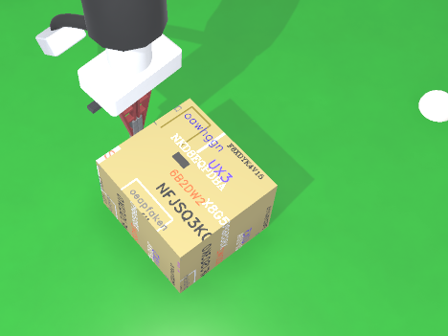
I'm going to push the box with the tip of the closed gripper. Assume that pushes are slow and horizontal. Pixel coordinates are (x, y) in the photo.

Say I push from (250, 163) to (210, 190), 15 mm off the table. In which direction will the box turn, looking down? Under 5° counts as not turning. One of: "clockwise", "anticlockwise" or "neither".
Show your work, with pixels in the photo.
In the photo, it goes mostly left.
The center of mass is at (185, 194). Projected to the push's height, it's at (184, 208).
The push's line passes through the center of mass.
Pushing left, through the center of mass, slides it with almost no turn.
Answer: neither
